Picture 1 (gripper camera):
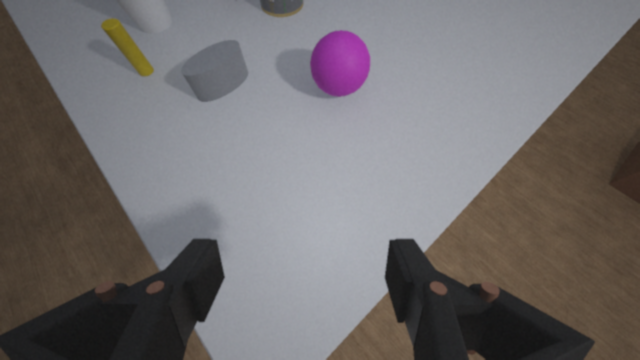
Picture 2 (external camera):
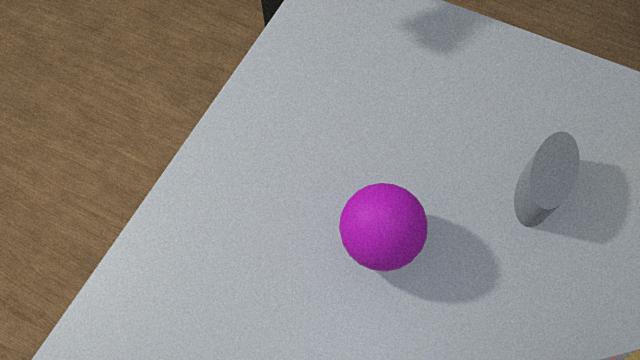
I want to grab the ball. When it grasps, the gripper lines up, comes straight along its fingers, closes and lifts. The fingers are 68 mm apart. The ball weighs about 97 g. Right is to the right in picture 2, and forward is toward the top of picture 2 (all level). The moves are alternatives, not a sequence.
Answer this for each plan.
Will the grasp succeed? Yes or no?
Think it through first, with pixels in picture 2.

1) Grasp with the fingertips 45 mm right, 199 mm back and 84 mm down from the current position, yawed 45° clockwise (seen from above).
Open fingertips: (330, 179) and (412, 212)
Their height above the table: 44 mm
Way in: a finger hits the ball at (417, 202).
Answer: No

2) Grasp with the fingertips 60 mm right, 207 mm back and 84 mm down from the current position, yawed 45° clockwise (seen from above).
Open fingertips: (350, 188) and (433, 221)
Their height above the table: 45 mm
Way in: clear.
The fingers overlap it by 15 mm from their tips.
They meet a corner or a slope.
That's too steep for friction to hold.
Answer: No
